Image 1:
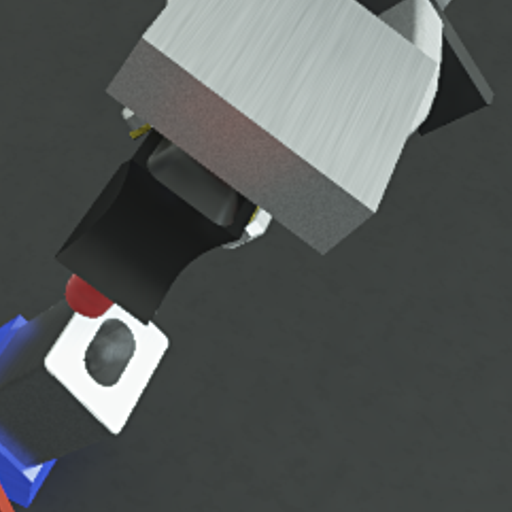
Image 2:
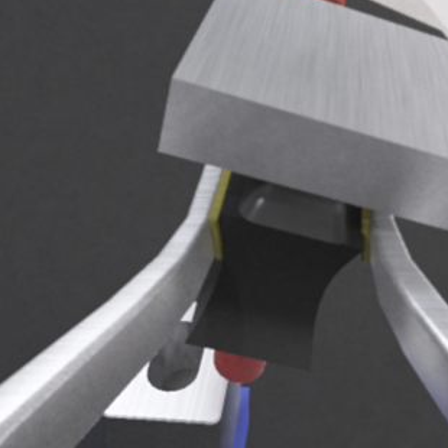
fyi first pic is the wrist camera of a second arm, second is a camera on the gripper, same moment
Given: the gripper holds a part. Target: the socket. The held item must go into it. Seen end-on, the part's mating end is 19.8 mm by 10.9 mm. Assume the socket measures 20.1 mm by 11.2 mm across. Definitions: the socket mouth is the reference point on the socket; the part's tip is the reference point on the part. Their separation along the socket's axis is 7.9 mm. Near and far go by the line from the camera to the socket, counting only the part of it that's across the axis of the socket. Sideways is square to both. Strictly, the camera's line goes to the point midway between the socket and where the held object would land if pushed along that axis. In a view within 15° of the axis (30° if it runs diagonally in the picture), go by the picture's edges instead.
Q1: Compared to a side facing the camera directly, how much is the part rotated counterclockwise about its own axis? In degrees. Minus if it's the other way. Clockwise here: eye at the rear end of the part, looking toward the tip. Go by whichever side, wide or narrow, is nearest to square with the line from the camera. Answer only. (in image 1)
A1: +6
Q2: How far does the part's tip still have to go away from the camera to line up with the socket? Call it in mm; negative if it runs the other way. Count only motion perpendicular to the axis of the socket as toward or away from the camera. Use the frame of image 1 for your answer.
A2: +2
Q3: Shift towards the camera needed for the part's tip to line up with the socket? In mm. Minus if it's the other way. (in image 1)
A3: -2
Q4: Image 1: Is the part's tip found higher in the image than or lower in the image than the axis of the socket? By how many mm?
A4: Higher, 15 mm
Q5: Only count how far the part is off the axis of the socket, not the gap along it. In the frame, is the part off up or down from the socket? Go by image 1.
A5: up
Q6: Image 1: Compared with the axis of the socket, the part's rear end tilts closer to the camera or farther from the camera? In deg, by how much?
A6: Closer, 5°
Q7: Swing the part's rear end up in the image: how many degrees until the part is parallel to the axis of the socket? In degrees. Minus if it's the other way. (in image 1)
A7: -11
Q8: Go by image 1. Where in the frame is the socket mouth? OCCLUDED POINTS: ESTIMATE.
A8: (110, 351)
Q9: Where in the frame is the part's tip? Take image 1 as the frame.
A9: (94, 286)
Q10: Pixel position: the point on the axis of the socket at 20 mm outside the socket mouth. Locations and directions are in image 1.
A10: (170, 320)
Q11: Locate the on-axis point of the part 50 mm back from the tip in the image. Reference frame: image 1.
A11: (226, 137)
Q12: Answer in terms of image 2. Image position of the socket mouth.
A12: (177, 354)
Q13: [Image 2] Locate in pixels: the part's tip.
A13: (241, 346)
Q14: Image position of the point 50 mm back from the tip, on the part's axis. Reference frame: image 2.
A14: (305, 160)
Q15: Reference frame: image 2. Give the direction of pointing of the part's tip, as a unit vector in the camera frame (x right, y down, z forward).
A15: [-0.31, 0.78, 0.54]
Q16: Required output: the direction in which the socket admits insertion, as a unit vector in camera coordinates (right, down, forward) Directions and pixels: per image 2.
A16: [-0.11, 0.81, 0.57]
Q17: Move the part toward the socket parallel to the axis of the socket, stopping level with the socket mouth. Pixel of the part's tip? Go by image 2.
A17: (240, 370)
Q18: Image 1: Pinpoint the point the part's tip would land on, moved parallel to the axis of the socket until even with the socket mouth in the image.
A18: (72, 299)
